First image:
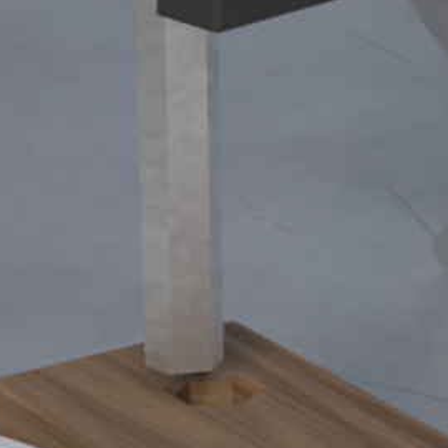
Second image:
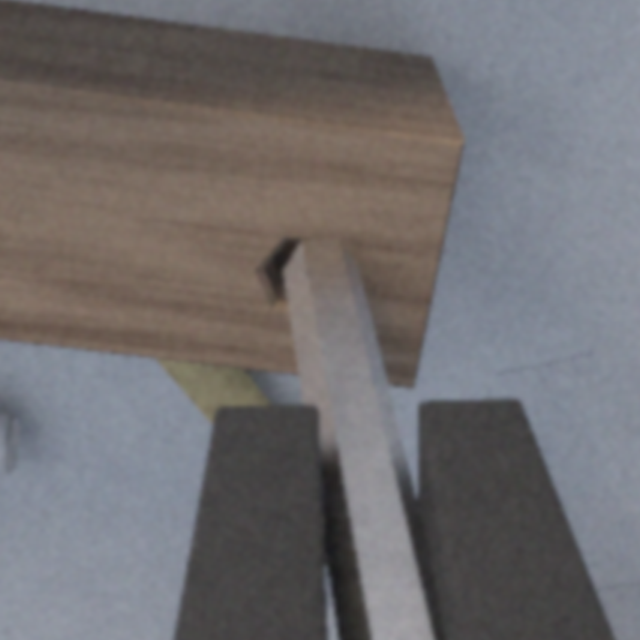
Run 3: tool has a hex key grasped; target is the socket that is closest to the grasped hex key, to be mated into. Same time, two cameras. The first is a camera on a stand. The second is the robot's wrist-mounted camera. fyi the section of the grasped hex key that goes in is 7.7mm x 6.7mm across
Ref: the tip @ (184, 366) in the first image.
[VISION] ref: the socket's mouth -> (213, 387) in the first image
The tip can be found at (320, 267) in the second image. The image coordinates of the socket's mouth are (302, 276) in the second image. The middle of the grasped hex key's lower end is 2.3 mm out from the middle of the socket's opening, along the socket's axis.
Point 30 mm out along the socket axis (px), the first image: (213, 87)
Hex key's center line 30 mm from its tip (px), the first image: (178, 59)
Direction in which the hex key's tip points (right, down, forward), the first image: [0.03, 0.94, 0.35]
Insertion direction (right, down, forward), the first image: [0.01, 0.92, 0.39]
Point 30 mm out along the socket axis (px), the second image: (313, 426)
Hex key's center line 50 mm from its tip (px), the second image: (381, 574)
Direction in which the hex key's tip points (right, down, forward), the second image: [-0.06, -0.41, 0.91]
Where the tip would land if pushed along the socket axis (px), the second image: (319, 258)
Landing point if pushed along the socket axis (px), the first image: (184, 388)

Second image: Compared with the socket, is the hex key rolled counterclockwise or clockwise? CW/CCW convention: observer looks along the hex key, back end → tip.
Counterclockwise

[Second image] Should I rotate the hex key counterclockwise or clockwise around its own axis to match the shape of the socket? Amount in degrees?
Clockwise, 10.1°

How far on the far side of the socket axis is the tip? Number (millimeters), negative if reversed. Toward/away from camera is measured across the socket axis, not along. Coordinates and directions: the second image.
-2.0

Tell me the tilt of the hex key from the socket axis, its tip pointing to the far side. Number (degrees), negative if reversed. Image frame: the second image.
-1.4

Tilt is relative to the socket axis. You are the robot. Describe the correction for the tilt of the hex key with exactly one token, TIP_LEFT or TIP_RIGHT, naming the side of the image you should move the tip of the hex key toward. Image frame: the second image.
TIP_RIGHT

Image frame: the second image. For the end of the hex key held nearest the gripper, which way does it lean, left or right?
right
